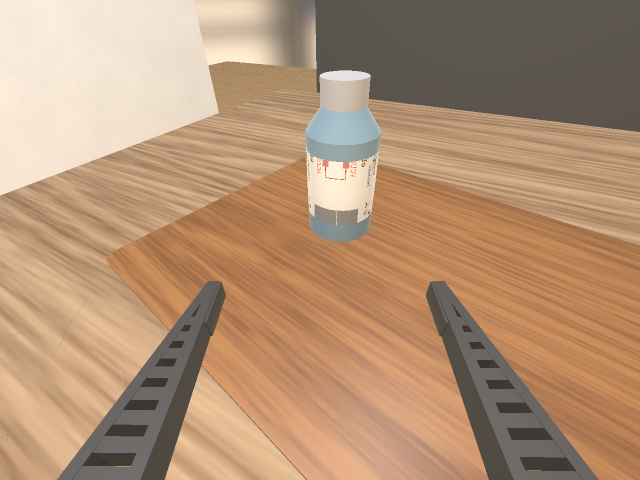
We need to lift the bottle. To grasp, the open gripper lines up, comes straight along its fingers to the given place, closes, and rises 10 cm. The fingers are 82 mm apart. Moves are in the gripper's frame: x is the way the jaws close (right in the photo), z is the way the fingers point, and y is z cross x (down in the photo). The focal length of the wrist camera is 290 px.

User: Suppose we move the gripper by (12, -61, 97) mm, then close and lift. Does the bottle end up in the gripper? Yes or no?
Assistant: No

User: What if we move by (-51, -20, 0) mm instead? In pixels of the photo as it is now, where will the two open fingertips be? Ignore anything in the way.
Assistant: (72, 251) and (297, 251)

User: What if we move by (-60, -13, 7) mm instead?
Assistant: (71, 253) and (276, 252)

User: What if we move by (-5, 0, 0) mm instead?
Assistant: (211, 288) and (415, 288)

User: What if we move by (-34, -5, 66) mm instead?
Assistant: (193, 194) and (336, 193)
